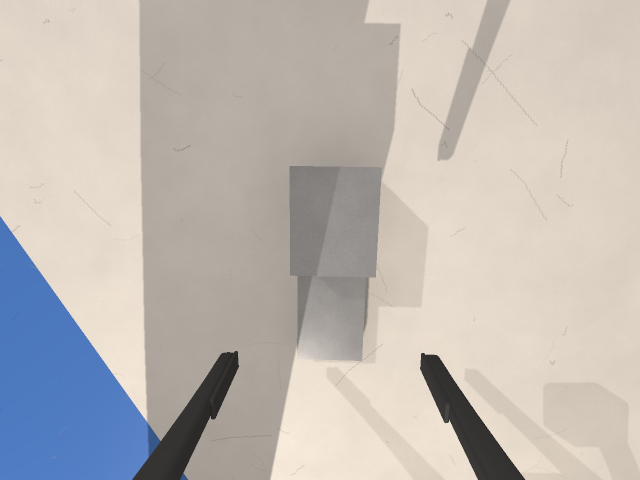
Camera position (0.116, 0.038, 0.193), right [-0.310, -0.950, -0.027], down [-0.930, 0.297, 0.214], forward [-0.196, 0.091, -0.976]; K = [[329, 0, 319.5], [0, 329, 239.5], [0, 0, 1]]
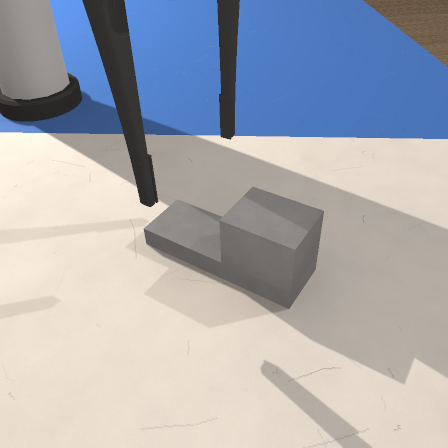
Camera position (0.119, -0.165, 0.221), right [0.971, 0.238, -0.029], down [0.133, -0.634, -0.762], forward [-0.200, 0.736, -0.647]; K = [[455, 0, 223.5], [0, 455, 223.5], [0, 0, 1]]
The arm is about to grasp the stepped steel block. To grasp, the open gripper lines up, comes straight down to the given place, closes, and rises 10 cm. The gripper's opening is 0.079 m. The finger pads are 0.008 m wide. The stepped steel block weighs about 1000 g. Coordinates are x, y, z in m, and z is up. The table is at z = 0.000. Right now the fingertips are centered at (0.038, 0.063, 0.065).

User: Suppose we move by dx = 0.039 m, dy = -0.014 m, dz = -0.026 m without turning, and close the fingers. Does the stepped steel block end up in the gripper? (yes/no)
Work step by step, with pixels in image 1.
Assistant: Open fingertips: (250, 251) and (413, 252)
Their height above the table: 0.039 m
Way in: clear.
The fingers overlap it by 0.011 m from their tips.
Width at the pads: 0.039 m
Once gripped, the pads press on it head-on.
Weight: about 1000 g
Center of mass: (332, 243), 0.000 m horizontally from the middle of where it's gripped
The pads can hold that.
Answer: yes

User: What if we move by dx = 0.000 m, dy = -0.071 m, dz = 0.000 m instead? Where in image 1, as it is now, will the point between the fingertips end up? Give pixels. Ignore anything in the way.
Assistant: (491, 314)

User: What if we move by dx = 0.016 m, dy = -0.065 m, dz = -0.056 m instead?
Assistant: (427, 249)

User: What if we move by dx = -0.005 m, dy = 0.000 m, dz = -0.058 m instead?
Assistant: (331, 312)

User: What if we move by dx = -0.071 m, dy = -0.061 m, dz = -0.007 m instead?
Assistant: (494, 443)
